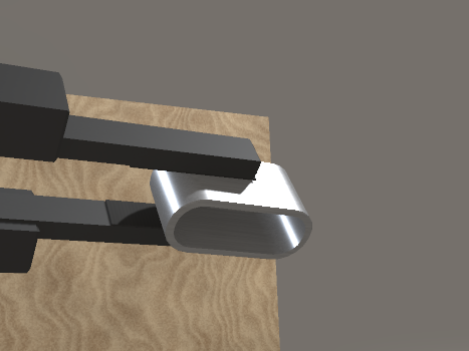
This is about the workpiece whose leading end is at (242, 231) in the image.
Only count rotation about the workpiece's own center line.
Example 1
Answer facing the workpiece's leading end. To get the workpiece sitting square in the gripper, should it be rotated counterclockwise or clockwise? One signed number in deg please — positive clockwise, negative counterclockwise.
-2

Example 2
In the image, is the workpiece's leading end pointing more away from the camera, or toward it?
toward
